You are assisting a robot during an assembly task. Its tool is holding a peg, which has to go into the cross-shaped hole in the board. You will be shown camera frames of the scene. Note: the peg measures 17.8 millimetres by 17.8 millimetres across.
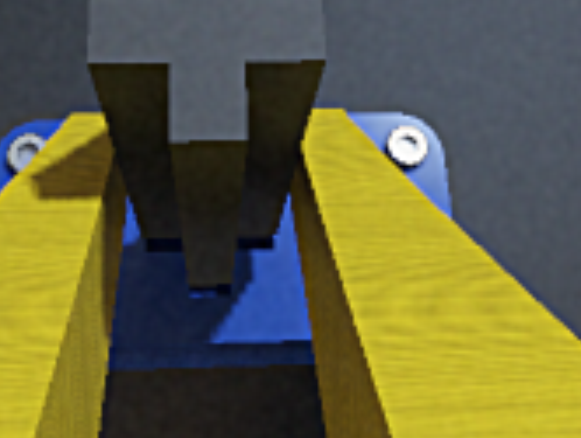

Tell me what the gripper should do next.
It's lined up and straight, so push it straight in.
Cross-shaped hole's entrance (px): [209, 230]
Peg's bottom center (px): [209, 216]
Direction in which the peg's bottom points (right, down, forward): [-0.03, 0.44, 0.90]
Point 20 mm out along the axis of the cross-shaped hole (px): [208, 191]
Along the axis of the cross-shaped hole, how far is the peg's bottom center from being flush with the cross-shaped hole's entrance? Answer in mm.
Unclear when looking along the axis: probably 0 to 10 mm. A side view would help.
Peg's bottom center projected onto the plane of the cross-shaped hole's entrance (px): [209, 230]
